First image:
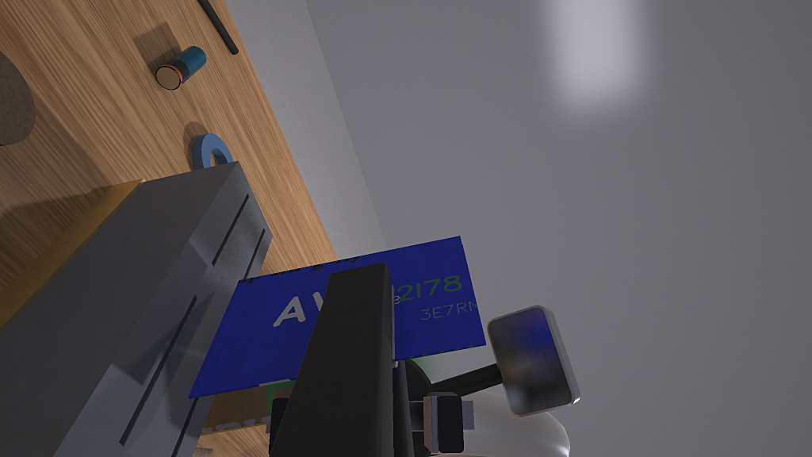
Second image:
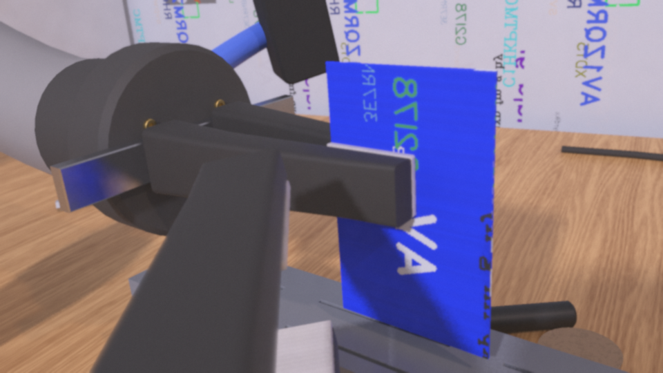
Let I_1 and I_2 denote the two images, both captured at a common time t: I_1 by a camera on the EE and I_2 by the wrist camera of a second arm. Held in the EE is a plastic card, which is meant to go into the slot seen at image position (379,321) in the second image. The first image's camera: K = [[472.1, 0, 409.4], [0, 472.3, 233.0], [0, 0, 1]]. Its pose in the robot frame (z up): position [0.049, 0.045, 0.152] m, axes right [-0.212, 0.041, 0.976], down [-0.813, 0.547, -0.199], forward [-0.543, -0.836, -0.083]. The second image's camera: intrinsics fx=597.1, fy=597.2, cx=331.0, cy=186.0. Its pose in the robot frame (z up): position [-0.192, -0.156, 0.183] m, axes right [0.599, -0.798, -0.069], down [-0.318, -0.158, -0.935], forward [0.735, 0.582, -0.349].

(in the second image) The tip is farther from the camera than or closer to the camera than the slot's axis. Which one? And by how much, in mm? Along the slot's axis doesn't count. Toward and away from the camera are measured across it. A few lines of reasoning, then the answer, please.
The second image: tip at [410, 331], slot at [379, 321]
The first image: tip at [217, 331], slot at [165, 358]
Let g be the gap along the axis, d the offset away from the second image's camera, and s the offset to the right in the second image
s ≈ 10.2 mm
In the second image it looks -3.5 mm out along the axis: 0.84 g + 0.55 d - 0.02 s = -3.5
In the first image it looks 16.0 mm out along the axis: 0.83 g - 0.53 d + 0.15 s = 16.0
Solving: g = 6.9 mm, d = -16.5 mm
Final answer: 16.5 mm closer
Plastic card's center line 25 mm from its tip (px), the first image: [288, 317]
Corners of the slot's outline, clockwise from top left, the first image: [194, 296], [197, 299], [124, 443], [120, 439]
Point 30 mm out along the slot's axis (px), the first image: [262, 339]
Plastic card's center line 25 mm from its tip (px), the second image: [408, 262]
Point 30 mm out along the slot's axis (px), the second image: [376, 245]
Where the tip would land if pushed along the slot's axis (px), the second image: [410, 349]
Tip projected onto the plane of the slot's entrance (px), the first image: [198, 335]
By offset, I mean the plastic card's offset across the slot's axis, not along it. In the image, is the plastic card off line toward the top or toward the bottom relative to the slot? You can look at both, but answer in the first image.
Toward the top
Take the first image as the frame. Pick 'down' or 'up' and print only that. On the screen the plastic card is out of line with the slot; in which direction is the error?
up
